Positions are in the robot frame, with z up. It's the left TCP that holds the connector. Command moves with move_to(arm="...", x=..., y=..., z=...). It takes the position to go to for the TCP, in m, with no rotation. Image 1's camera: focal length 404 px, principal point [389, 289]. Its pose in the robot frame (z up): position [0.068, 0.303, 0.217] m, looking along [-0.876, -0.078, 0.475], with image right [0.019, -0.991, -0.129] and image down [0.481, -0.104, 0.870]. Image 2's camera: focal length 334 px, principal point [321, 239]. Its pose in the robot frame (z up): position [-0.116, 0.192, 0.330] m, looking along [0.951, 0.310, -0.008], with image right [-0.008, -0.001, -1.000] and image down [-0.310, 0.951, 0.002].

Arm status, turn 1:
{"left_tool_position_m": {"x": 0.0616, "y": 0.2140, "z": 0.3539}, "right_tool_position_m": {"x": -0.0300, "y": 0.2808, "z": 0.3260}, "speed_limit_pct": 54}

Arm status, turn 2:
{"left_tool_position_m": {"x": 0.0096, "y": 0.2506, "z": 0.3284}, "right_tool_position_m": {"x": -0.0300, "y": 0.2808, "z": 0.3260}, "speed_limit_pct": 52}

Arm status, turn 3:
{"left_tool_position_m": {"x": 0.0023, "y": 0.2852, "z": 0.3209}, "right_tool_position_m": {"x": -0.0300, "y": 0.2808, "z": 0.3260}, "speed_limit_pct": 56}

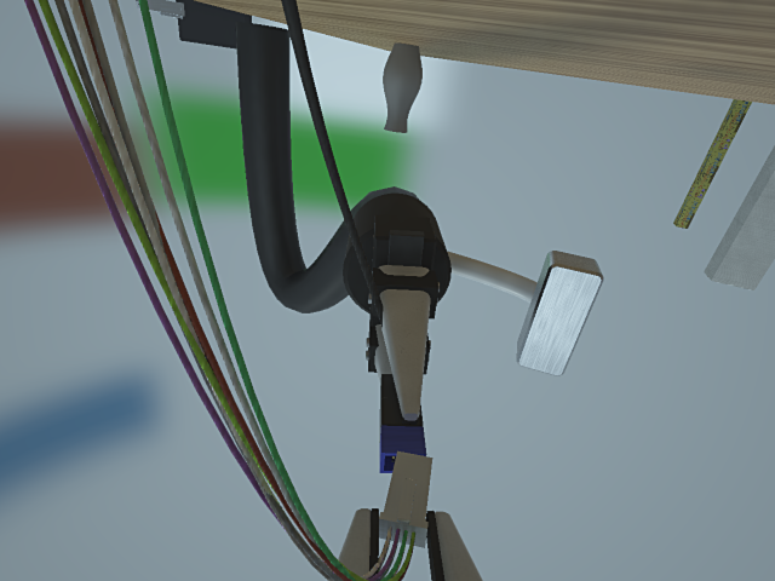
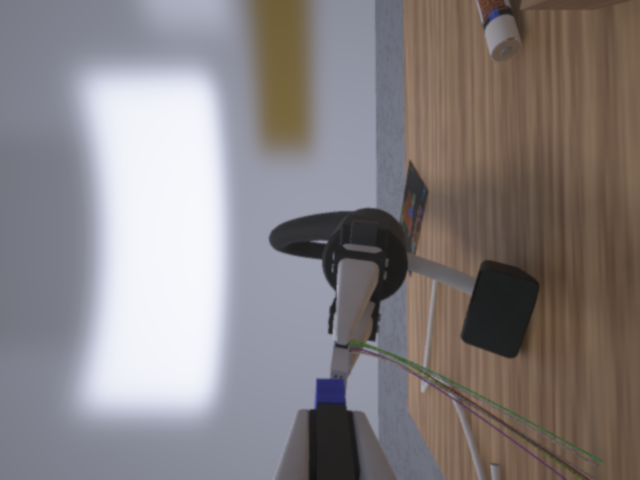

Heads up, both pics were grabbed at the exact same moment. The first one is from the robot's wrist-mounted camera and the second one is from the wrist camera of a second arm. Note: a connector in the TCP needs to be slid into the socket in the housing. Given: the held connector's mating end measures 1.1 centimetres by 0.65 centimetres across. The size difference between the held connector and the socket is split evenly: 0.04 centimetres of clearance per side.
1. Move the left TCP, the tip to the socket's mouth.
move_to(arm="left", x=0.0007, y=0.2883, z=0.3243)
